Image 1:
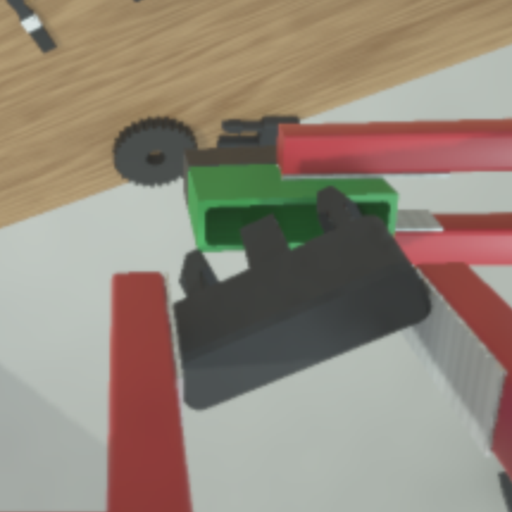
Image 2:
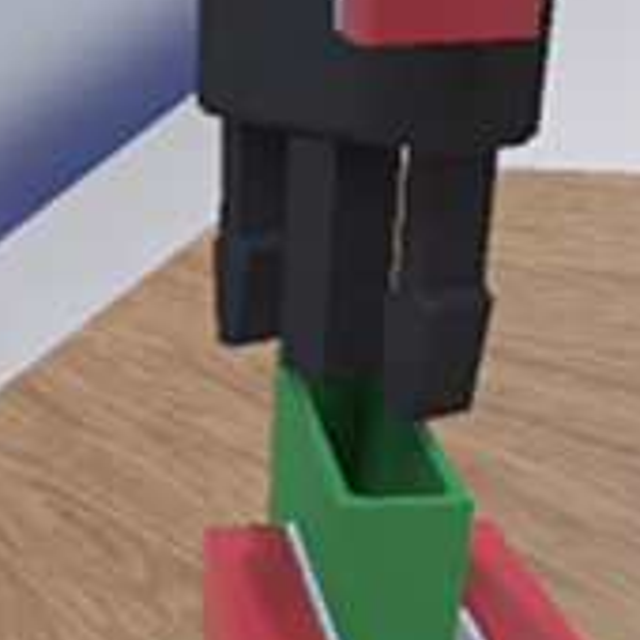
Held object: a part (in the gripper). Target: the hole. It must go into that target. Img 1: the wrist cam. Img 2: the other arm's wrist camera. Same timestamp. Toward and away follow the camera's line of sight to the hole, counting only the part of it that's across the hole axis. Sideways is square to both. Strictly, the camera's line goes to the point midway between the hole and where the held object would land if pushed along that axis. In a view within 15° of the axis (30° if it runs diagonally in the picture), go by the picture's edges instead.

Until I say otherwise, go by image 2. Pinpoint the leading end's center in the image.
(332,372)
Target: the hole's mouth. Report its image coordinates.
(360,413)
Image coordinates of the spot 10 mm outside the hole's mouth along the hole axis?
(369,311)
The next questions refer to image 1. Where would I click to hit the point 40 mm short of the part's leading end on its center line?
(290,327)
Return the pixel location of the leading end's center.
(263,236)
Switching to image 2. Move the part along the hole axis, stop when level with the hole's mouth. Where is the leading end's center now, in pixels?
(330,388)
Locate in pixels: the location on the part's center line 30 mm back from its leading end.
(351,47)
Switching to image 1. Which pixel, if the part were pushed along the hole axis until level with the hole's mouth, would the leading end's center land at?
(262,232)
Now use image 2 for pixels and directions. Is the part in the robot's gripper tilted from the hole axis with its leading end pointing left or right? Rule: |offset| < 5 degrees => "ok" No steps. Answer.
ok
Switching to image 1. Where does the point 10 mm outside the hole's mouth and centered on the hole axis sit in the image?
(306,241)
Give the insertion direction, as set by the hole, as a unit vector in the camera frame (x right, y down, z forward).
[0.06, -0.41, 0.91]
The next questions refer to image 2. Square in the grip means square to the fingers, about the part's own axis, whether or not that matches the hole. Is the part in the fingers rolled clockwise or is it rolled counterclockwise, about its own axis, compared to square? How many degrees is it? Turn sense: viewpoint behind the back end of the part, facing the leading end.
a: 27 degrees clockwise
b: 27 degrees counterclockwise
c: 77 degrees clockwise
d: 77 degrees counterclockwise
b
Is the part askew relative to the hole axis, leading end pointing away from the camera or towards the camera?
Towards
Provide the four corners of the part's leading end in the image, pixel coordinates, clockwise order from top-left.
(214,340), (272,330), (474,410), (407,425)
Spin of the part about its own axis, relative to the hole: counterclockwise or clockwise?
Counterclockwise
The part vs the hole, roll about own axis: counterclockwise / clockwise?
Counterclockwise
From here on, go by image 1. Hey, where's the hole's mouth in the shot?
(296,223)
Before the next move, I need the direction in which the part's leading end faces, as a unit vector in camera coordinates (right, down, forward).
[0.12, -0.41, 0.90]
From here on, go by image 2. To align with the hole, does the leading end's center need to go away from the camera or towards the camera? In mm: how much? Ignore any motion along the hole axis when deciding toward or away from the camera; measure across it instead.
Towards, 6 mm
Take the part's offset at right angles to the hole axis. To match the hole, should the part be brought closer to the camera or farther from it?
Closer
